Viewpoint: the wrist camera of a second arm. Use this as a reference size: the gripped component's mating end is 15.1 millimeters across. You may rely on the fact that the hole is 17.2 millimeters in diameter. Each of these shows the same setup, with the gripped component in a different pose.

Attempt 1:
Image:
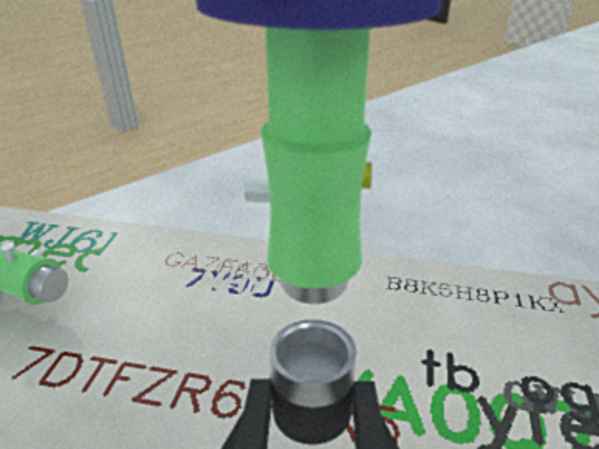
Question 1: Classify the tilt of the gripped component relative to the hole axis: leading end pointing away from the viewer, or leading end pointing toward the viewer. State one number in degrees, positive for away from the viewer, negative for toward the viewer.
0

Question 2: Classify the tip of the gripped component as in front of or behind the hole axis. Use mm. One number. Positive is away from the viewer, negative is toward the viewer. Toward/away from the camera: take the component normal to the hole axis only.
0
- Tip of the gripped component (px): (314, 282)

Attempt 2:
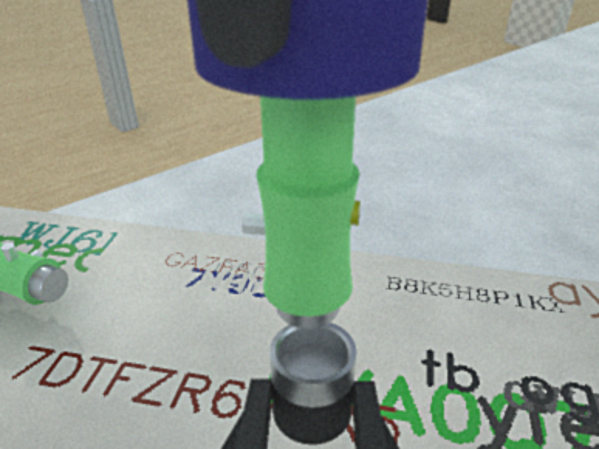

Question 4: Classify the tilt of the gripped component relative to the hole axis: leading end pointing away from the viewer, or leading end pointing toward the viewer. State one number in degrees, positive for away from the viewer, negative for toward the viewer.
1

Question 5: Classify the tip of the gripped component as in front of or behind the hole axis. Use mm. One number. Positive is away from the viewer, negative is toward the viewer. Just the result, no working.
3
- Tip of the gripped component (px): (308, 307)

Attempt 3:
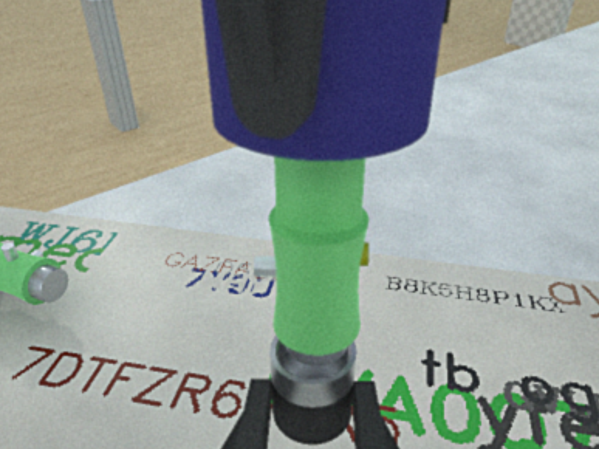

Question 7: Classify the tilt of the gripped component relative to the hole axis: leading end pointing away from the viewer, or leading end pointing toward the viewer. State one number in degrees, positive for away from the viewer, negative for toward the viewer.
0

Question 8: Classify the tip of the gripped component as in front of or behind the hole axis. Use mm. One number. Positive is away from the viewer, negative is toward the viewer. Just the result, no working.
0
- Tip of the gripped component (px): (316, 343)

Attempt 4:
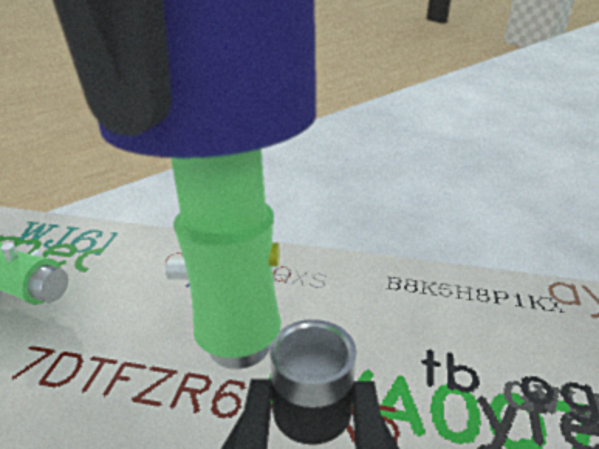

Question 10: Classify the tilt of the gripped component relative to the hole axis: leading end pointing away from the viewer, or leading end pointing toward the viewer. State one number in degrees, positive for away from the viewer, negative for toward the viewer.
-2
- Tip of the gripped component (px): (240, 346)

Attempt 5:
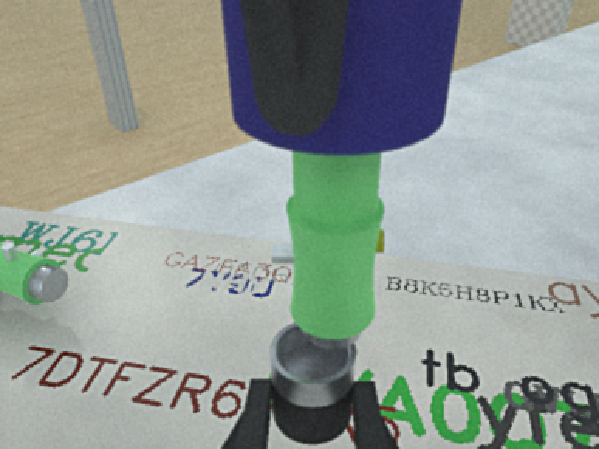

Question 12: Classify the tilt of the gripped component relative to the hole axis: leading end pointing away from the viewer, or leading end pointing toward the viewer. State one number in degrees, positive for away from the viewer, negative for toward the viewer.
3

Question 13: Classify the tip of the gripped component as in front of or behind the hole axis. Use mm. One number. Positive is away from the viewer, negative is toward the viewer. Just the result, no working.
5
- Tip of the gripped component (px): (332, 327)

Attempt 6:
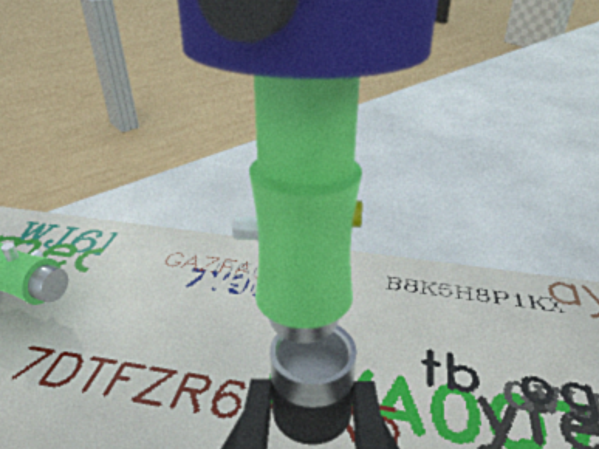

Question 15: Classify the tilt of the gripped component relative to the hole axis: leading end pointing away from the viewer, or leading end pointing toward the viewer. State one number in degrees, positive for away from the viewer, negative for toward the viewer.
-1

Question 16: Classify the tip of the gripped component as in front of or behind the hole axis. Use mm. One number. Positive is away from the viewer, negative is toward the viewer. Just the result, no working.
-6
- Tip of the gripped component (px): (303, 319)

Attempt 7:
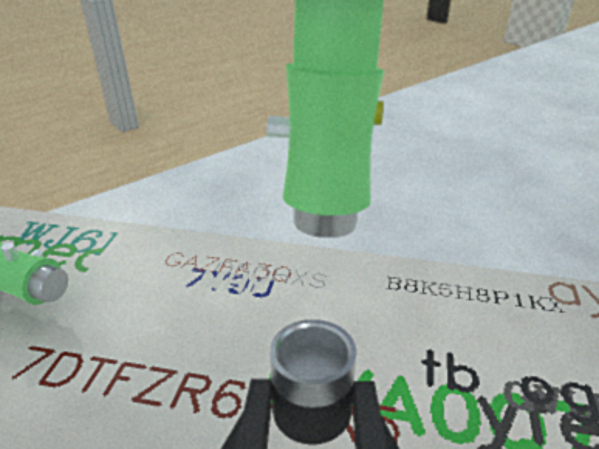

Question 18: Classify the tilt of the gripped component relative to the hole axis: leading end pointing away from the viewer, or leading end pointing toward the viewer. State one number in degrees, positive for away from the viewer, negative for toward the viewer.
-8

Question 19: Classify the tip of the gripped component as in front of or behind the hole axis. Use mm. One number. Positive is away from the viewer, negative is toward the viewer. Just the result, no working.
13
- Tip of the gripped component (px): (324, 224)

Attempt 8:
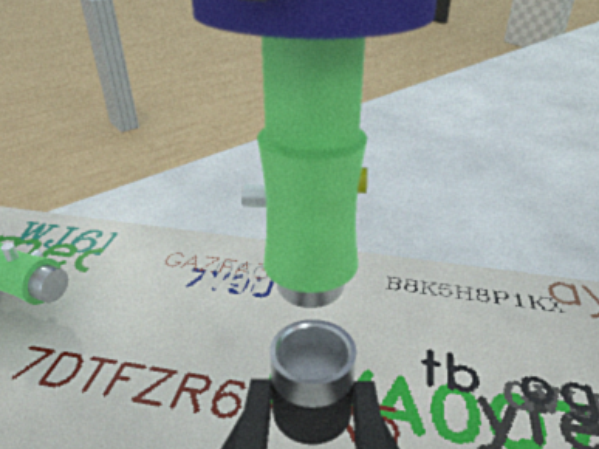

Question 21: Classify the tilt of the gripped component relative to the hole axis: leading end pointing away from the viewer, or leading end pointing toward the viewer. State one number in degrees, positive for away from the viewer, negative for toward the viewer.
0

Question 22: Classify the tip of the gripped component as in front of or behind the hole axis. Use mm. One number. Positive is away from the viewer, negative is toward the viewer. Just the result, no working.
0
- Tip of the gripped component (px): (310, 286)
